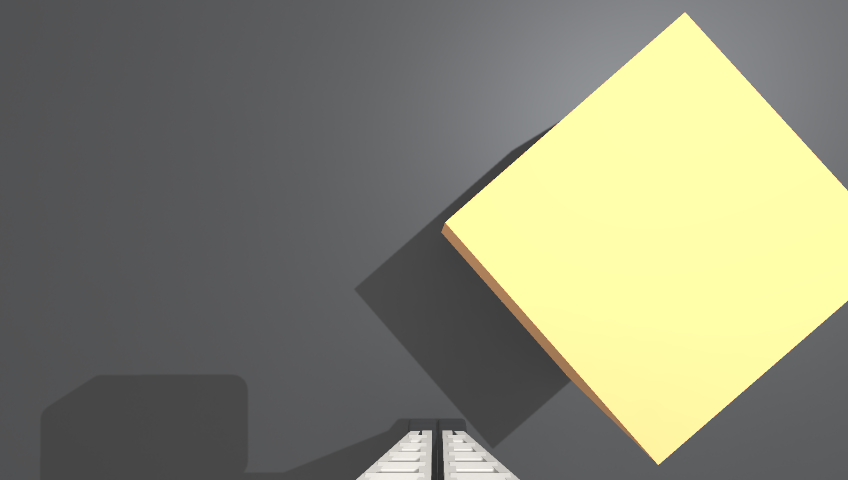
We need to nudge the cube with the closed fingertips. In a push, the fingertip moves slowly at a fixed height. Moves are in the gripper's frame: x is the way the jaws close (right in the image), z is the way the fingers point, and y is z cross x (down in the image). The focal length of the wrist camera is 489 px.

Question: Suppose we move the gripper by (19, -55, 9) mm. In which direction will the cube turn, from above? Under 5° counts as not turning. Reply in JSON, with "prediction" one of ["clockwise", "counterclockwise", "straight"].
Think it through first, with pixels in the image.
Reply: The push goes from (437, 432) to (500, 241).
In the image, it goes mostly up.
The center of mass is at (613, 239). Projected to the push's height, it's at (587, 240).
The push's line passes left of the center of mass.
Pushing up, left of the center of mass, turns it clockwise.
Answer: {"prediction": "clockwise"}
